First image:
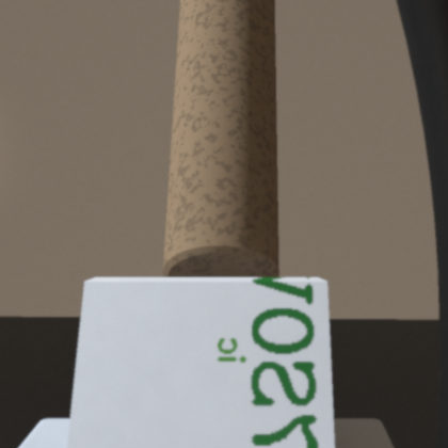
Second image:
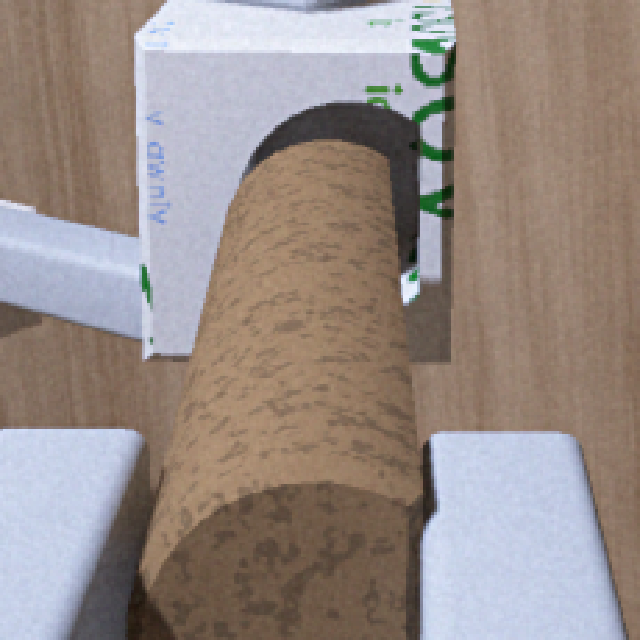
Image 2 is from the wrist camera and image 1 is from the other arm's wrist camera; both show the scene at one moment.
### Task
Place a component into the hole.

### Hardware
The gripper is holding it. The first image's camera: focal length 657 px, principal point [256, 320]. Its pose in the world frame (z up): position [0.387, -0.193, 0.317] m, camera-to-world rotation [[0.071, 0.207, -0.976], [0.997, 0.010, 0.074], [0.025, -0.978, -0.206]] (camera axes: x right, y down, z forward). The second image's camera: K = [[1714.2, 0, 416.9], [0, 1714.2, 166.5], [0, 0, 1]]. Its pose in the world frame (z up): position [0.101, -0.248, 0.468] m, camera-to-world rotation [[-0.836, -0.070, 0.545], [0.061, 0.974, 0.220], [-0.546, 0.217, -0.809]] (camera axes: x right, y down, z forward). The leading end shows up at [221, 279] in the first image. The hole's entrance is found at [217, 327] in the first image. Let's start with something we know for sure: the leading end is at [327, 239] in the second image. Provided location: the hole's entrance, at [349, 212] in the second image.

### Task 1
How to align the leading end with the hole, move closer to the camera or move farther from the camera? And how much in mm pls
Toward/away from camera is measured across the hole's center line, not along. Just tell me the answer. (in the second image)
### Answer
Closer, 1.0 mm
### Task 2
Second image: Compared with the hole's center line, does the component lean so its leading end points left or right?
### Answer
Left
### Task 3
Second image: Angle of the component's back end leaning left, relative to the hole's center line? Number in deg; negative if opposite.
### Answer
-2
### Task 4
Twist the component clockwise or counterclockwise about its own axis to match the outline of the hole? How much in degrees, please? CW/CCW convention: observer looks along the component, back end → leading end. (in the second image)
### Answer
0 degrees
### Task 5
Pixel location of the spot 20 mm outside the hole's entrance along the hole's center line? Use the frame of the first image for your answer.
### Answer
[219, 251]
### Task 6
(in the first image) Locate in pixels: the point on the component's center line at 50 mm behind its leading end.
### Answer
[225, 111]
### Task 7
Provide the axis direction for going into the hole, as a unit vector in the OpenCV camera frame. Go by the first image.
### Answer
[0.00, 0.93, -0.36]
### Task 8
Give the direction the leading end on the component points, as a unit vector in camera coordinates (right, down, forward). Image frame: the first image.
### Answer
[0.00, 0.92, -0.40]
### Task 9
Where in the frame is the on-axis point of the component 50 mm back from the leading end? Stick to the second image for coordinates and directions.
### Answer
[323, 375]
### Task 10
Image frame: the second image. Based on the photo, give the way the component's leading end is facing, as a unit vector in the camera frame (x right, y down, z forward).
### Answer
[-0.04, -0.24, 0.97]
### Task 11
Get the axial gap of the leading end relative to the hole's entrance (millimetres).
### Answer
11.3 mm
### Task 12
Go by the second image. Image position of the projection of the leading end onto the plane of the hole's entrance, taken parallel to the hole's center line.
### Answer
[331, 216]
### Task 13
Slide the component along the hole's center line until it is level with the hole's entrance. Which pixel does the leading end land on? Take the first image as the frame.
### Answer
[220, 323]
